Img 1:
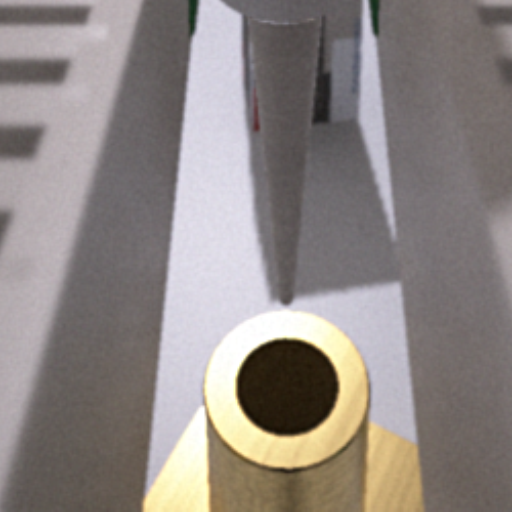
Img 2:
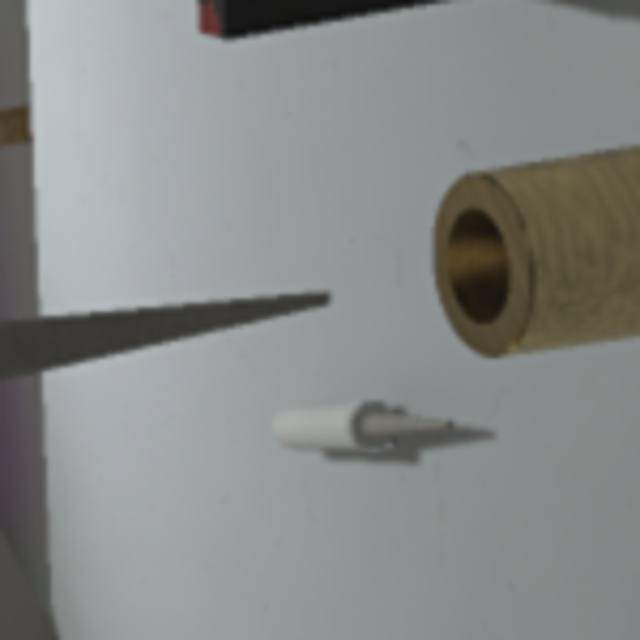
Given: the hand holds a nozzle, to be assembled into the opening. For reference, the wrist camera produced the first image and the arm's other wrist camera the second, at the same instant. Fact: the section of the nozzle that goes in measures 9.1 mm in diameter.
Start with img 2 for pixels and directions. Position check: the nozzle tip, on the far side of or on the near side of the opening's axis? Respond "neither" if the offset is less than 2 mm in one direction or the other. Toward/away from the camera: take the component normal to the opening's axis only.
neither
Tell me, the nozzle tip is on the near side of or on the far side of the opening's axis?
near side
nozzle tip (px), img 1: [286, 299]
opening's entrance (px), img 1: [286, 384]
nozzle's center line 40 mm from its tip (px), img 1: [284, 53]
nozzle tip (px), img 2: [328, 298]
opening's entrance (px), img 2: [477, 266]
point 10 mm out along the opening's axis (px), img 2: [394, 279]
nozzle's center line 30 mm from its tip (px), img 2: [87, 336]
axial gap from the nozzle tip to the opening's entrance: 19 mm
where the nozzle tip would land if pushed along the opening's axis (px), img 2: [484, 274]
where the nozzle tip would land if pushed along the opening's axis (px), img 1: [286, 396]
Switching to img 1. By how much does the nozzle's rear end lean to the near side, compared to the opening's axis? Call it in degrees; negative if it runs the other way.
0
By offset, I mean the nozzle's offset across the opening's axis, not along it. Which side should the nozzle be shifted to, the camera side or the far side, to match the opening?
The far side, 2 mm.
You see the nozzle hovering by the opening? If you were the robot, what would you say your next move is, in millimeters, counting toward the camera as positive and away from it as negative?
-2 mm
